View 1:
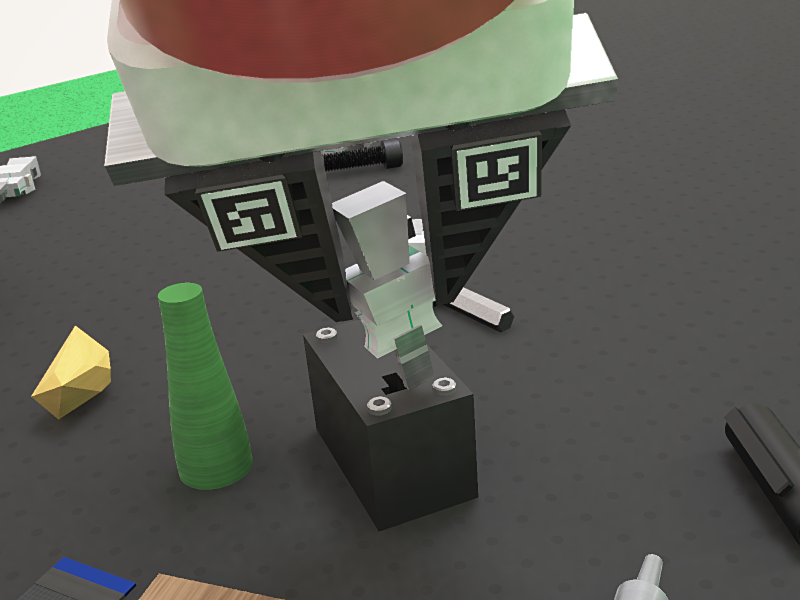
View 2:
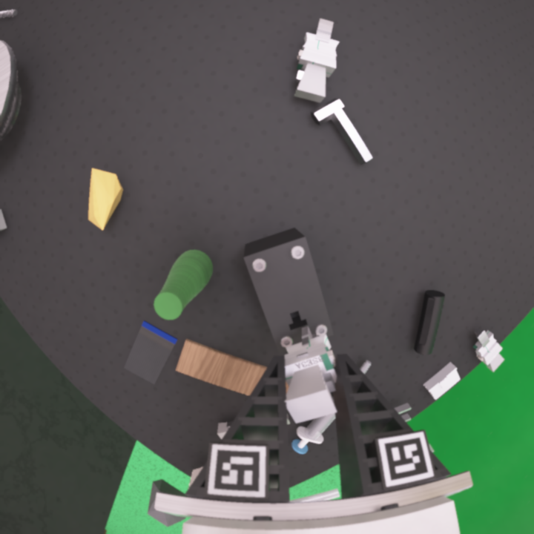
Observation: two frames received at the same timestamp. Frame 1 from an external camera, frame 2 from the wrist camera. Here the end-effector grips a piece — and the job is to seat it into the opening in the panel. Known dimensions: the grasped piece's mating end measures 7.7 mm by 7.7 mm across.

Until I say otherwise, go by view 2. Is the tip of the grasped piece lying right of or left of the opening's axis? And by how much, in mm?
Right, 2.8 mm
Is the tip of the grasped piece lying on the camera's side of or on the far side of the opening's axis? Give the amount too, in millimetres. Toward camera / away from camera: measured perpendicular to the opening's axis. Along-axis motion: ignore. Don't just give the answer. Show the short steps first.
View 2: tip at (307, 333), opening at (296, 319)
View 1: tip at (414, 377), opening at (395, 382)
Let g be the gap along the axis, d the offset away from view 2's camera, and s the offset to the right in view 2
s ≈ 2.8 mm
In view 2 it looks 7.8 mm out along the axis: 0.45 g + 0.89 d - 0.02 s = 7.8
In view 1 it looks 0.7 mm out along the axis: 0.85 g - 0.5 d + 0.2 s = 0.7
Solving: g = 4.1 mm, d = 6.7 mm
Answer: Far side, 6.7 mm
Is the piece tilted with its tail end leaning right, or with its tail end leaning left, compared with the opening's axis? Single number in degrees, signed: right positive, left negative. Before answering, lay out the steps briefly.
Tip at (307, 333)
50 mm back along its center line: (310, 406)
If it were straight, that would be at (333, 401)
The difference has a component of 23.5 px left
At about 3.03 px/mm, that's 23.5 / 3.03 = 7.8 mm
Its tail end leans asin(7.8 / 50) = 9° that way, so its tip points right
Answer: -9
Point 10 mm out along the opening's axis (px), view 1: (392, 349)
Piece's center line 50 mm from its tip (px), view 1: (367, 201)
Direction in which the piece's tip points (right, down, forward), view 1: [0.22, 0.84, 0.49]
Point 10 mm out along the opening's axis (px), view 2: (299, 329)
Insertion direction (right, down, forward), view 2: [-0.07, -0.26, 0.96]
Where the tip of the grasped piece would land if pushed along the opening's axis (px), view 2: (306, 329)
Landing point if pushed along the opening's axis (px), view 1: (415, 391)
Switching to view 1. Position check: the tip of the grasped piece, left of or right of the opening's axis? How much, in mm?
Right, 5.1 mm
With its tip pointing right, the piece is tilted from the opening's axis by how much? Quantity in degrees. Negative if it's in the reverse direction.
9
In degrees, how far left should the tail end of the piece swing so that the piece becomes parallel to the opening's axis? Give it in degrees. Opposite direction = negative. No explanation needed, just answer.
-9
